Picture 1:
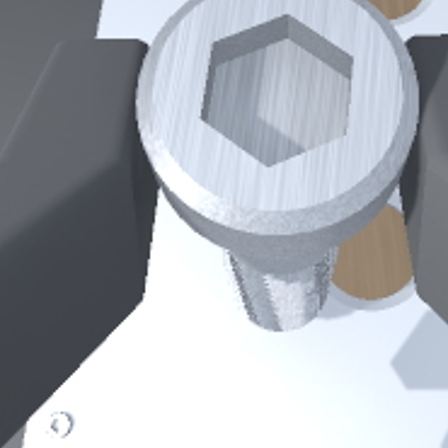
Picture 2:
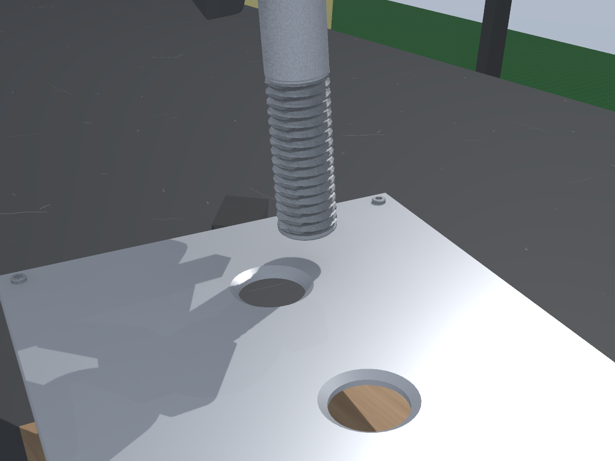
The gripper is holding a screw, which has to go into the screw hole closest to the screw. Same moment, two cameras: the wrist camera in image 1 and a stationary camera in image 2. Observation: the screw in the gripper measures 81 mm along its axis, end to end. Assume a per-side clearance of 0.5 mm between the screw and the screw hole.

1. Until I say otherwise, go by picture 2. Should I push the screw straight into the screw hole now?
No. Tilt the screw's tail end 2 degrees right and 2 degrees away from the camera, pivoting on its leading end. Move the screw 10 mm left and 13 mm towards the camera. Then push it straight in.
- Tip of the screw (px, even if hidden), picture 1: (280, 281)
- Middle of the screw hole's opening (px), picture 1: (370, 246)
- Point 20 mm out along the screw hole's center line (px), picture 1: (373, 218)
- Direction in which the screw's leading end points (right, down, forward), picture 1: [-0.02, 0.45, 0.89]
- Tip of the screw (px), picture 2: (307, 226)
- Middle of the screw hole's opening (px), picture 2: (271, 285)
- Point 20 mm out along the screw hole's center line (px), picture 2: (268, 213)
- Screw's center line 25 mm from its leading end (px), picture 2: (301, 137)
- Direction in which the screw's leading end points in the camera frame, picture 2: [0.06, 0.87, 0.48]
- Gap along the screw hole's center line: 10 mm
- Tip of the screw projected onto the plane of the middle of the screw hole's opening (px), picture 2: (308, 259)
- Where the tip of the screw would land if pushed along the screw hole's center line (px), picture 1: (283, 292)
